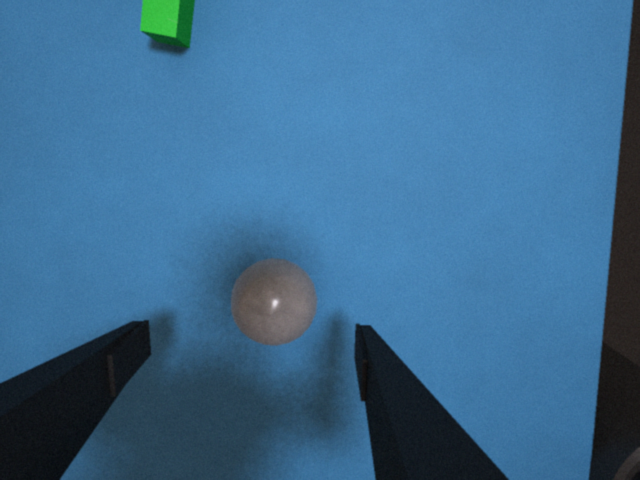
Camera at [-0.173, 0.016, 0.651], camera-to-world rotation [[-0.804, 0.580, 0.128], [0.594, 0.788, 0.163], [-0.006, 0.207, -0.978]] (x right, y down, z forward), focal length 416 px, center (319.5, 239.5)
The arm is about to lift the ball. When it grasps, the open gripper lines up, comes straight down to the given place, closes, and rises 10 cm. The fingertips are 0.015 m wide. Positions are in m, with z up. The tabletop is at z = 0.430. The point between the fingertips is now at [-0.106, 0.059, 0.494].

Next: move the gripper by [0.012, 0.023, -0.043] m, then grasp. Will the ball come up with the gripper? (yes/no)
no

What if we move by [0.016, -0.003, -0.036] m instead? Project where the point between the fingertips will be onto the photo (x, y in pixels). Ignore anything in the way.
[235, 320]

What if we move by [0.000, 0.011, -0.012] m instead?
[272, 345]
